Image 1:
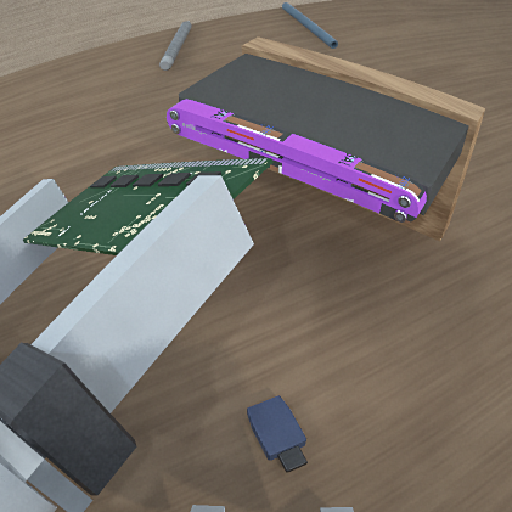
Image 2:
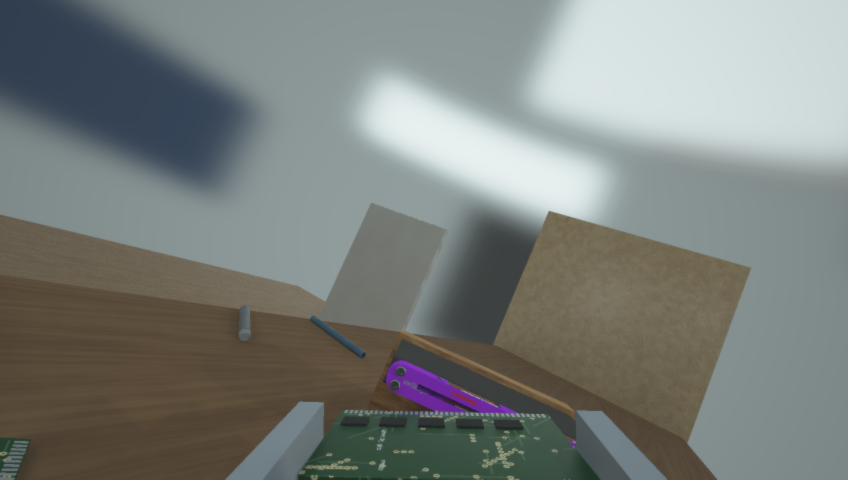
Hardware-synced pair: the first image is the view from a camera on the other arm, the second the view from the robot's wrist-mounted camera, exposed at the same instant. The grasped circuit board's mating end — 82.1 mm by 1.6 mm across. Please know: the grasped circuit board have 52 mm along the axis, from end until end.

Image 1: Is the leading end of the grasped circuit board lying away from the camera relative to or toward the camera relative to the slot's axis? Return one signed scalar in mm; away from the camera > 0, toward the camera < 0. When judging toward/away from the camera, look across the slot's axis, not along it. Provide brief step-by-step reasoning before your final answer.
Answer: Image 1: leading end at (182, 163), slot at (284, 159)
Image 2: leading end at (444, 413), slot at (500, 424)
Let g be the gap along the axis, d the offset away from image 1's camera, and s the offset downward in image 1
s ≈ -22.8 mm
In image 1 it looks 27.7 mm out along the axis: 0.69 g + 0.72 d + 0.06 s = 27.7
In image 2 it looks -18.6 mm across the axis (right is positive): -1.0 d + 0.02 s = -18.6
Solving: g = 23.2 mm, d = 18.1 mm
=> 18.1
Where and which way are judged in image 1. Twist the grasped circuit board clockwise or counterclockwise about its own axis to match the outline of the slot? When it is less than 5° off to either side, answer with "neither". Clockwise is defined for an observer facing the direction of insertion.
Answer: Clockwise
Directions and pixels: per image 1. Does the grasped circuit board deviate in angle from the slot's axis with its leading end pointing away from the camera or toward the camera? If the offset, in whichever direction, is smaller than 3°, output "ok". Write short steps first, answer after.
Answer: If it were straight, the grasped circuit board would be seen about 53° from end-on
It's seen about 53° from end-on
Its rear end leans 53 - 53 = 0°
=> ok
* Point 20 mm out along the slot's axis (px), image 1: (255, 187)
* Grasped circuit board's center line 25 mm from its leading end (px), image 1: (136, 201)
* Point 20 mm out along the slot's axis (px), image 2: (509, 443)
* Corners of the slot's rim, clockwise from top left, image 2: (420, 384), (585, 460), (582, 466), (418, 389)
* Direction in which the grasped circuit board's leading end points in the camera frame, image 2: [0.03, 0.09, 1.00]
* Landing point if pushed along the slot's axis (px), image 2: (442, 396)
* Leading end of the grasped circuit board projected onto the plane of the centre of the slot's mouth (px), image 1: (220, 134)
